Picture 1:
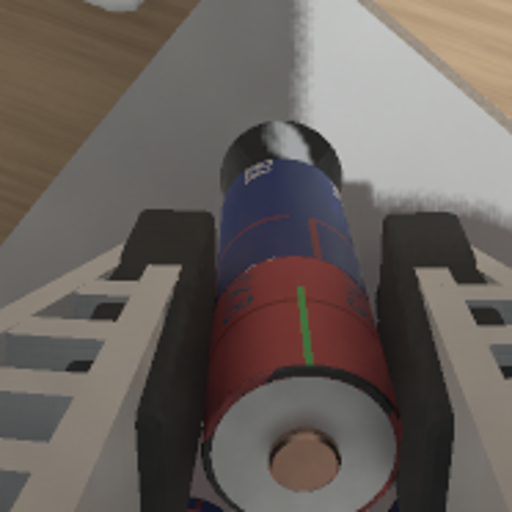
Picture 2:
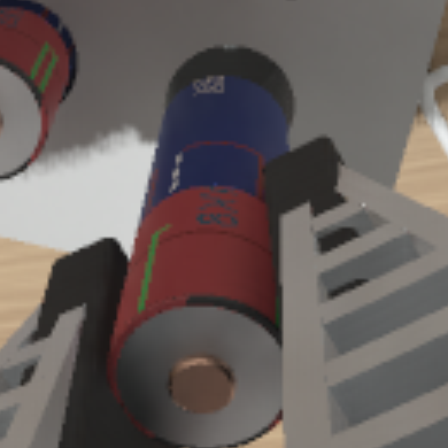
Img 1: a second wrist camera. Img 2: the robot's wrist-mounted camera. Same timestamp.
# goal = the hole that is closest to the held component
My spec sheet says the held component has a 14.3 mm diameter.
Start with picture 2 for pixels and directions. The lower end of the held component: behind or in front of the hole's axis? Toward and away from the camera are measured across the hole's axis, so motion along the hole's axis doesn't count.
in front

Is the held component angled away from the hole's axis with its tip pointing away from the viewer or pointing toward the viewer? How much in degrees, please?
toward, 1 deg

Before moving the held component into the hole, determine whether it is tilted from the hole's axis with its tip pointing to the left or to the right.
right

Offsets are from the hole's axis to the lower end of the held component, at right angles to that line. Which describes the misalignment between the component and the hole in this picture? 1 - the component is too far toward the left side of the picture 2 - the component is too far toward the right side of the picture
1

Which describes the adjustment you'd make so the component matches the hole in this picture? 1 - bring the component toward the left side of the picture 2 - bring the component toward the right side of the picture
2
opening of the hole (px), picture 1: (281, 179)
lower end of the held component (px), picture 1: (282, 215)
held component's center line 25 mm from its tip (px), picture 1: (290, 305)
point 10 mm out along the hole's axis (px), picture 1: (279, 205)
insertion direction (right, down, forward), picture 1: [0.06, -0.17, 0.98]
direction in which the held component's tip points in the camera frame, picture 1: [0.00, -0.17, 0.99]
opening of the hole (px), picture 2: (229, 107)
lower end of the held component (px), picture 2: (224, 134)
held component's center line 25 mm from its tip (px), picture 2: (215, 232)
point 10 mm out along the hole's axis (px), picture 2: (230, 136)
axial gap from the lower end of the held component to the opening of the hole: 11 mm
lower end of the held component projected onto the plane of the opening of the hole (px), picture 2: (223, 103)
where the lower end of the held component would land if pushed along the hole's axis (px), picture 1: (284, 186)

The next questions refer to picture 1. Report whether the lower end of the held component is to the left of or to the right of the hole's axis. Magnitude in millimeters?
0 mm
